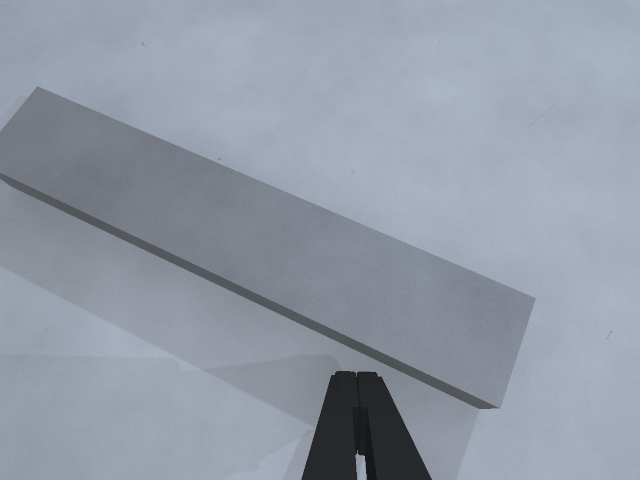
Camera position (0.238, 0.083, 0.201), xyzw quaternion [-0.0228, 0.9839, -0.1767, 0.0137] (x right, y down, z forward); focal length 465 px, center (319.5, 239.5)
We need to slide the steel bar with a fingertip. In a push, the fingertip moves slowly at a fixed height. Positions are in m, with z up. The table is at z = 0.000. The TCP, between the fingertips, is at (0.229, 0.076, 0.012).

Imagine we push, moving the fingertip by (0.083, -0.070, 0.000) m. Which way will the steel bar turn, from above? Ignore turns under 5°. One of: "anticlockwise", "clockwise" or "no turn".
no turn

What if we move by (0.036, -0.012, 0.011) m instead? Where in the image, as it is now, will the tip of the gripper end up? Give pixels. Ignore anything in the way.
(263, 355)
